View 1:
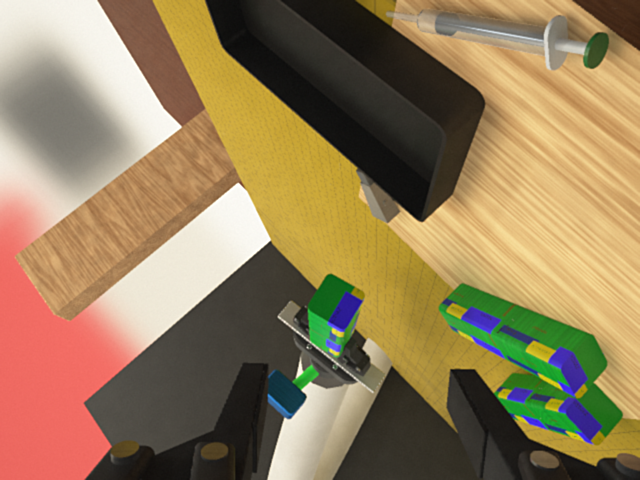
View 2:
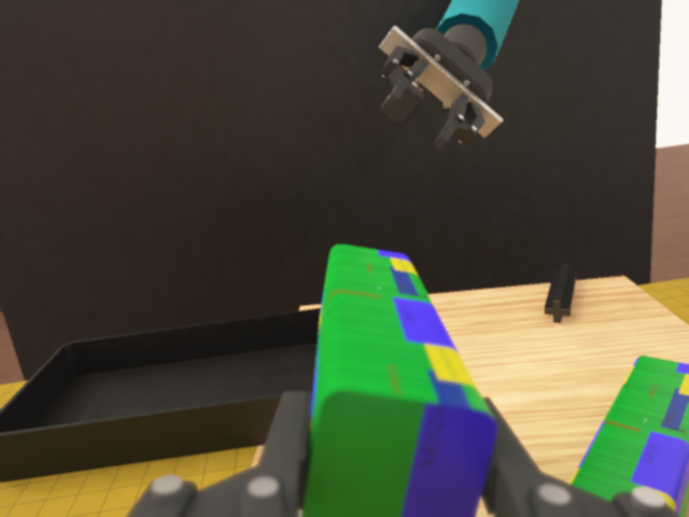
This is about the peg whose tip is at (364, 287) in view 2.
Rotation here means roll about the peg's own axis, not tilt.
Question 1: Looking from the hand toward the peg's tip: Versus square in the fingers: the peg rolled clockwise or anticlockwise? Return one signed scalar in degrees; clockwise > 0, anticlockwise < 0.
+7.4
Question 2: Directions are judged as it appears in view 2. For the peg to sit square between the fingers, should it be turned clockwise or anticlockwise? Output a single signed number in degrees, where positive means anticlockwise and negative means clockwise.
+7.4
